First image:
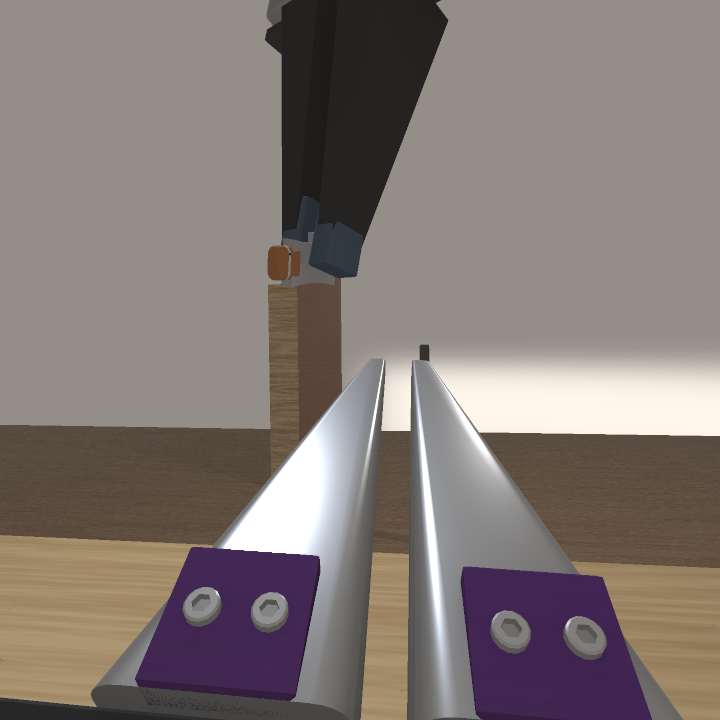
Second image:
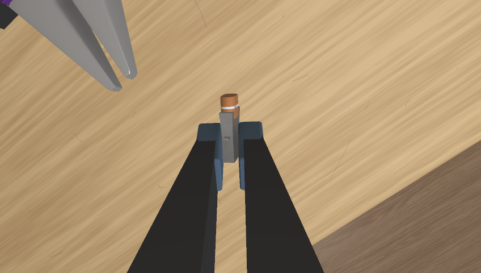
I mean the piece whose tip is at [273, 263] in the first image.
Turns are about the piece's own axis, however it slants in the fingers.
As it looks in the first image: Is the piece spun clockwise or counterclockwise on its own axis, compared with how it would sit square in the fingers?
clockwise
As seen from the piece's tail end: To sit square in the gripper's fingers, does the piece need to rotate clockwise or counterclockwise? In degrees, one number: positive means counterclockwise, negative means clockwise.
-11
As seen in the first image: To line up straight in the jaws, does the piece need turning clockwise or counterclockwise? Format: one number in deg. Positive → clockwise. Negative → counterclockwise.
-11
